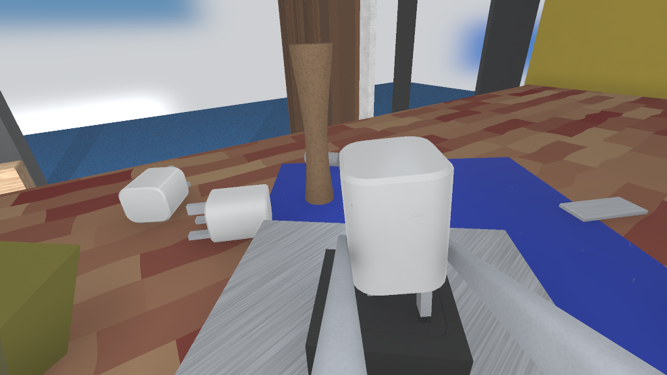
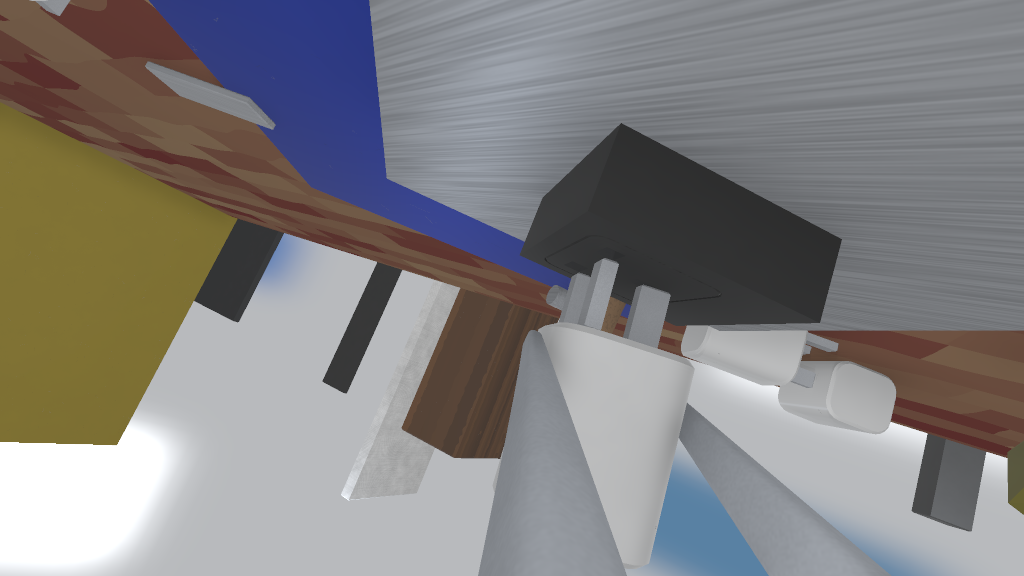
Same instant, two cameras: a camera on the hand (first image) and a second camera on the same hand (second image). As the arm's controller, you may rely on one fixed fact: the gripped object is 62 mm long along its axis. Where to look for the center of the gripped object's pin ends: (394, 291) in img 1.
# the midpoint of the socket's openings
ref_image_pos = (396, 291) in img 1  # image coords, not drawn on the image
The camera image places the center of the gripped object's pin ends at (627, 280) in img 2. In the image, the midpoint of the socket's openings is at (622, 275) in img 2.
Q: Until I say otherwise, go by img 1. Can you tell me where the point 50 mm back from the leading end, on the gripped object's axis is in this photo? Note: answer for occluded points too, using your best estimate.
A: (391, 186)
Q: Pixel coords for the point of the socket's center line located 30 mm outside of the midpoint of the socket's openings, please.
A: (401, 234)
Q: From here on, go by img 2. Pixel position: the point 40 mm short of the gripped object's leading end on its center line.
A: (586, 432)
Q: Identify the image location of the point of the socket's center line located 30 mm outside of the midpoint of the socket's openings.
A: (584, 383)
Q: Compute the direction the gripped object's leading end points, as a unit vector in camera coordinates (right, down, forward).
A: [0.29, -0.94, 0.16]
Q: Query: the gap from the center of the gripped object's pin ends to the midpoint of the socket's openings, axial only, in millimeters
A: 1 mm
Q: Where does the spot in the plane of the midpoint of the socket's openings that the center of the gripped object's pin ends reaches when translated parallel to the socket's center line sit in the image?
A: (628, 276)
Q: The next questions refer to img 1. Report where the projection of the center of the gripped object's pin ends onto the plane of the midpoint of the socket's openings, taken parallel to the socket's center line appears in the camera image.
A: (393, 293)
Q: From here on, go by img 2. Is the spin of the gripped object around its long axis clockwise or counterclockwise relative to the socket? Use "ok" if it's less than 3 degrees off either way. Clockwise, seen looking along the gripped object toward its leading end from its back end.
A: counterclockwise
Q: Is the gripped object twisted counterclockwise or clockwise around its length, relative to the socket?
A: counterclockwise
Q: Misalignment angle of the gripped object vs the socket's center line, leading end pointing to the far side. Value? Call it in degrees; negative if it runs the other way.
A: -2
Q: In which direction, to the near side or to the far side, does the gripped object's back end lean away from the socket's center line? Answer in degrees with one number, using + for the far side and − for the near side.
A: 2
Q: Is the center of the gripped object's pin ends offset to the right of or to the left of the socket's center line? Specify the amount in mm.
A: right, 2 mm
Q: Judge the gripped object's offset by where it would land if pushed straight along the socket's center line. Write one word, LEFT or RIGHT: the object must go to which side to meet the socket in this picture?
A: LEFT
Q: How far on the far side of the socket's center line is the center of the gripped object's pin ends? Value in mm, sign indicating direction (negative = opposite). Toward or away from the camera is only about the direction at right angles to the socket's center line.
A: 0
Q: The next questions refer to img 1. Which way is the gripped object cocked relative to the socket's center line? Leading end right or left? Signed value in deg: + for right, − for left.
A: 5
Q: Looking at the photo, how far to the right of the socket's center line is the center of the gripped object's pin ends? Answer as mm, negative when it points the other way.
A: -1
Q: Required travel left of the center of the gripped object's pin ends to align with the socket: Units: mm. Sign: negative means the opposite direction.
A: -1
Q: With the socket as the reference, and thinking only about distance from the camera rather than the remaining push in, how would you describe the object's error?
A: Closer to the camera than the target
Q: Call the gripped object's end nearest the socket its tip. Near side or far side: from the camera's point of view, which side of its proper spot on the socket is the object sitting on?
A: Near side
